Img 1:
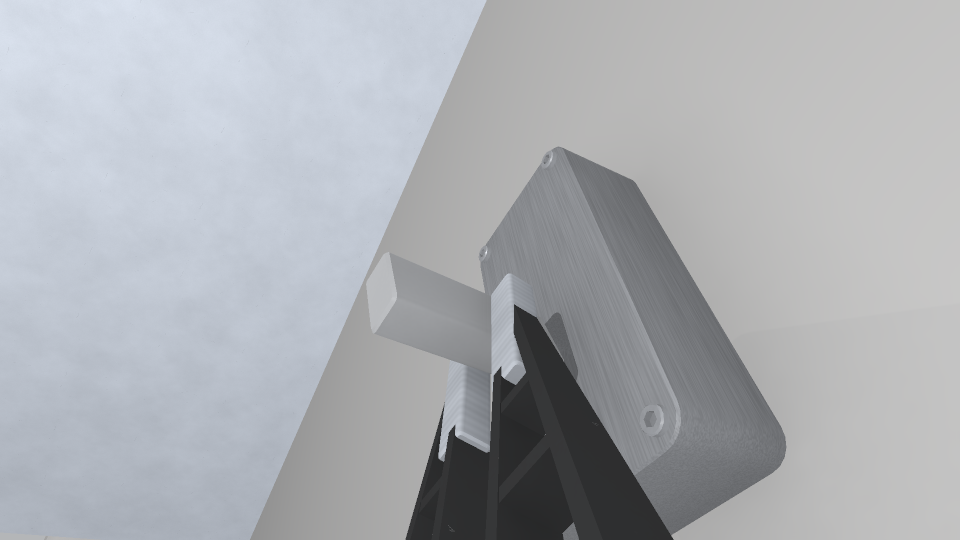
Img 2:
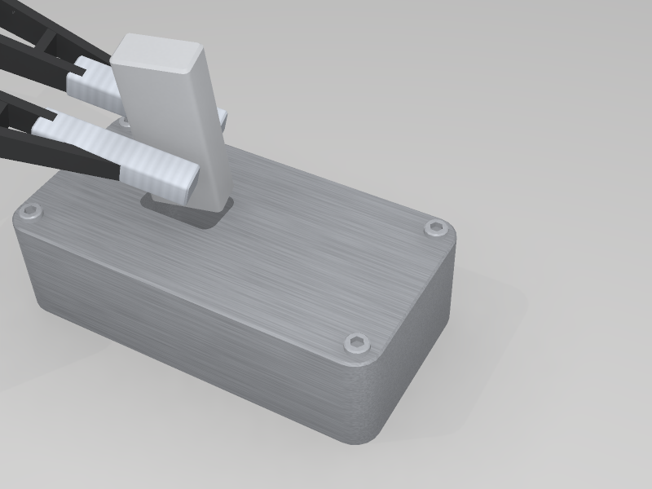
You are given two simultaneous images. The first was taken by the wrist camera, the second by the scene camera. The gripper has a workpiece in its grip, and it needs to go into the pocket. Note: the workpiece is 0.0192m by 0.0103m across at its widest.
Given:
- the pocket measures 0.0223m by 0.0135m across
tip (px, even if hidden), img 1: [541, 353]
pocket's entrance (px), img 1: [553, 357]
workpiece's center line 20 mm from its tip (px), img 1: [478, 328]
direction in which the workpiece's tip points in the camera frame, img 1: [0.81, 0.36, 0.47]
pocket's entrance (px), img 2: [186, 201]
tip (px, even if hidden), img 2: [193, 193]
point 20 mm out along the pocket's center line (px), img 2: [177, 140]
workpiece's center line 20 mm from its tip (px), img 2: [178, 137]
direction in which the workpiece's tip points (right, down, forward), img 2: [0.08, 0.63, 0.77]
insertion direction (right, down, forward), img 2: [0.02, 0.71, 0.70]
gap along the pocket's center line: 2.5 mm
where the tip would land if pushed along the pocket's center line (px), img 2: [194, 201]
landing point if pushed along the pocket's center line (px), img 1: [550, 355]
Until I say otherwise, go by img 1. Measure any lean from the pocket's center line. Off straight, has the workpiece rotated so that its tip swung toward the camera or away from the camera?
Away from the camera
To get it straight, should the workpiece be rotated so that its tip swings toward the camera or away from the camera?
Toward the camera
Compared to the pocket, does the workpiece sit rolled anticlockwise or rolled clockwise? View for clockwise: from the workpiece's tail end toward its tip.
anticlockwise
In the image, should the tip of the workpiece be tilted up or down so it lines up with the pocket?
up
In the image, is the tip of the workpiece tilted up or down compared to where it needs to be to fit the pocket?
down
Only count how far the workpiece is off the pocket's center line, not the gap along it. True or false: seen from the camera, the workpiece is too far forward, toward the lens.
False
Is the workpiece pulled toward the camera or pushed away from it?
pushed
